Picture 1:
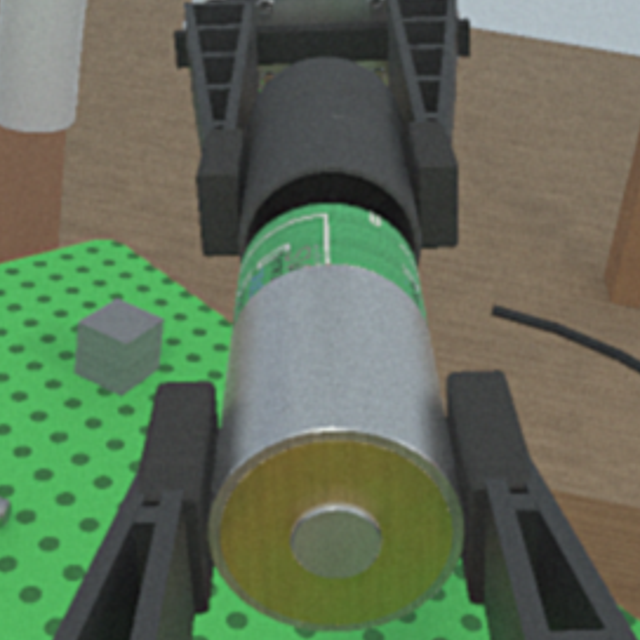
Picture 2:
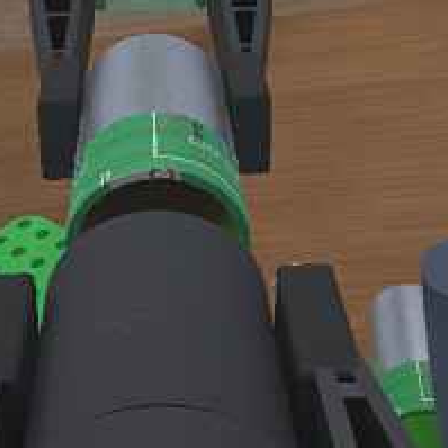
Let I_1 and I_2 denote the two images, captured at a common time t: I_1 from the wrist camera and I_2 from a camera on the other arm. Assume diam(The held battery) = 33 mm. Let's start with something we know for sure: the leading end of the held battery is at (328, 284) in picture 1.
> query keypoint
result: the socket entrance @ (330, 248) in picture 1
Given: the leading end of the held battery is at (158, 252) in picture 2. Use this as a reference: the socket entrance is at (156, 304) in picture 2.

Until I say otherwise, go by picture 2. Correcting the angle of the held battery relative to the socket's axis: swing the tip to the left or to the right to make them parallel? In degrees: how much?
0°

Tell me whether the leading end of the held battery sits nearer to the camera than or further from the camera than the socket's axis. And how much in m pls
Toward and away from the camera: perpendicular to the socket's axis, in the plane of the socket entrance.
nearer, 0.0004 m

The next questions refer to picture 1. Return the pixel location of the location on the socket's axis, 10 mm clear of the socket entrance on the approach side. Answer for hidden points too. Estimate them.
(331, 275)

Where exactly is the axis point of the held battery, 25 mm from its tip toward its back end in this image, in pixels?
(330, 366)

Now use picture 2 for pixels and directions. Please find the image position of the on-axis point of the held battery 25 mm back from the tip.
(156, 177)

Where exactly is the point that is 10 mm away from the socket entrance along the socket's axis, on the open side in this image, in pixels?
(155, 267)

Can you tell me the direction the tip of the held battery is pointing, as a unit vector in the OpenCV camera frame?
[0.00, 0.34, -0.94]

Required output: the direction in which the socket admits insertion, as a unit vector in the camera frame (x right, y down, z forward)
[0.00, 0.34, -0.94]

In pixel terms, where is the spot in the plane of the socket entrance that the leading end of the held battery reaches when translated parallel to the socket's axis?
(159, 302)

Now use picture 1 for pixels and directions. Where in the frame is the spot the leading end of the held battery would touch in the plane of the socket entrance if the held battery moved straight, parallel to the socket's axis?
(327, 247)

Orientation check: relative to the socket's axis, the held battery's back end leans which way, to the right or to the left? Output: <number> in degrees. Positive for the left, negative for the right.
0
